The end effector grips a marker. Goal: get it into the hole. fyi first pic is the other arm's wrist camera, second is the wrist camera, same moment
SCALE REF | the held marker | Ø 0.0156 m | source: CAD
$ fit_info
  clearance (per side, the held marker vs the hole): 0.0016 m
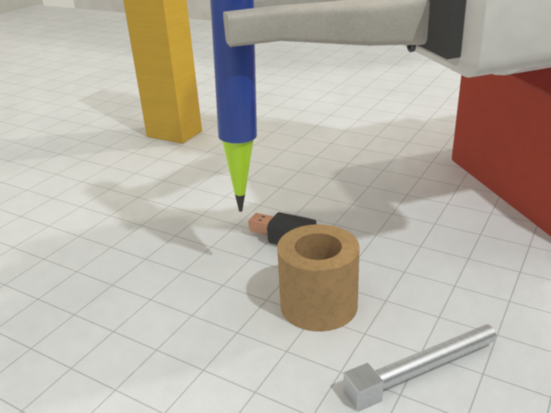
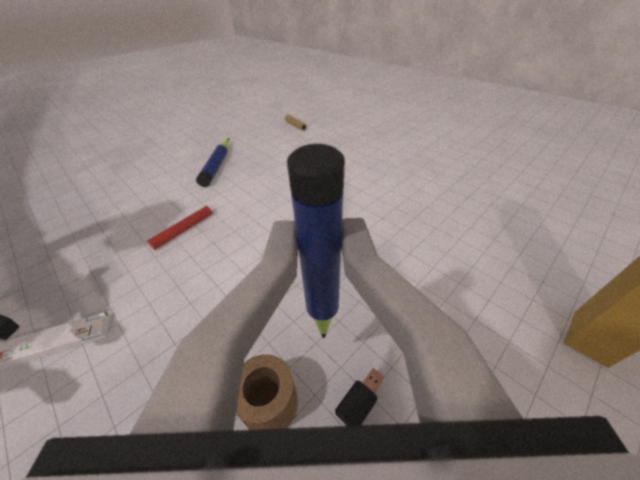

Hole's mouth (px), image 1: [318, 246]
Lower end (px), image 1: [240, 210]
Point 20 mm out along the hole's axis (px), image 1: [317, 202]
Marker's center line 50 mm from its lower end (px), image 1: [236, 99]
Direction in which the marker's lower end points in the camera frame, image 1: [0.00, 0.87, 0.50]
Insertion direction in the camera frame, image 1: [0.05, 0.86, 0.50]
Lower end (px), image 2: [323, 336]
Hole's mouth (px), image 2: [261, 385]
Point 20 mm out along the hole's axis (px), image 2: [253, 370]
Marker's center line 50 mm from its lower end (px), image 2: [321, 287]
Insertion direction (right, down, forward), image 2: [0.03, 0.71, 0.70]
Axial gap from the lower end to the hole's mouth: 3.1 mm
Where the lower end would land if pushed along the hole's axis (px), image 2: [323, 339]
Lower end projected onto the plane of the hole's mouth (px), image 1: [241, 217]
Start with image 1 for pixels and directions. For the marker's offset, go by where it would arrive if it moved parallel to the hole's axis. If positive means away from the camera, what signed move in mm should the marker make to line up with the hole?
-25.5 mm
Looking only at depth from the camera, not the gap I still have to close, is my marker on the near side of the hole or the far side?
It's on the far side.
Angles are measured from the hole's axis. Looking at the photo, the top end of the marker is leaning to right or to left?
right
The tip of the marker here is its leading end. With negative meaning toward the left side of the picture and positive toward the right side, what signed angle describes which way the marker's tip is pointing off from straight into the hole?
-2°
